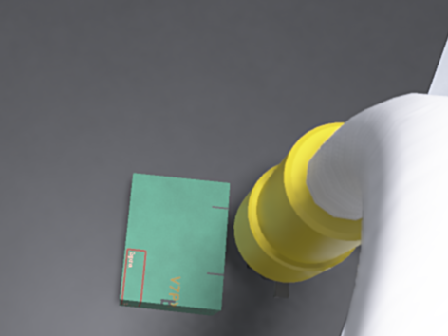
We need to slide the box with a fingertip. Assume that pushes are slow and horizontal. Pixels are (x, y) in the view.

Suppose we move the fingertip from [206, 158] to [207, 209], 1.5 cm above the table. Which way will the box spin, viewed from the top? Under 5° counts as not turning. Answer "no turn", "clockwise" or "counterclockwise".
clockwise
